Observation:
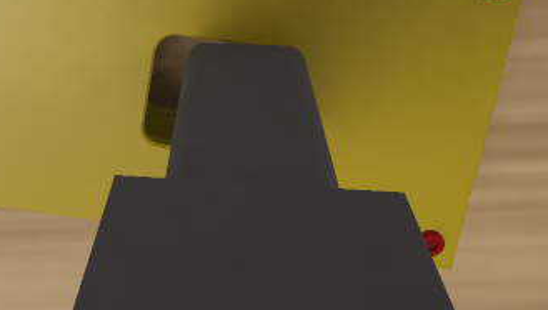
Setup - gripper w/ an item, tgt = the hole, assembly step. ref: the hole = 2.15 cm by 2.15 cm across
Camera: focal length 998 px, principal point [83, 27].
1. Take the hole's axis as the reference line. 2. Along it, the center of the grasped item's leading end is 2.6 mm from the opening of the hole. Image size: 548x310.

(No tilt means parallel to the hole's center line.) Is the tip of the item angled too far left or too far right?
Too far right
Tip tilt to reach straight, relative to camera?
4.4° toward the camera.
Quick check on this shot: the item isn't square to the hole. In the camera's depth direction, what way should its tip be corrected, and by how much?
Toward the camera, 4.4°
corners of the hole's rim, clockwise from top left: [158, 33], [276, 49], [255, 158], [141, 142]
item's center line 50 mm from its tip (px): [247, 212]
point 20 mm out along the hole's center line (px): [215, 139]
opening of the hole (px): [207, 96]
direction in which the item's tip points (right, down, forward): [0.15, -0.23, 0.96]
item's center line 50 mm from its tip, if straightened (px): [282, 232]
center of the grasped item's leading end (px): [243, 100]
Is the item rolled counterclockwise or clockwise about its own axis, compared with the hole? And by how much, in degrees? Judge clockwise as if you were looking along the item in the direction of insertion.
counterclockwise, 7.3°
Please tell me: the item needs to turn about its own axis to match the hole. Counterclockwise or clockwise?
clockwise
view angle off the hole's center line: 20.6°
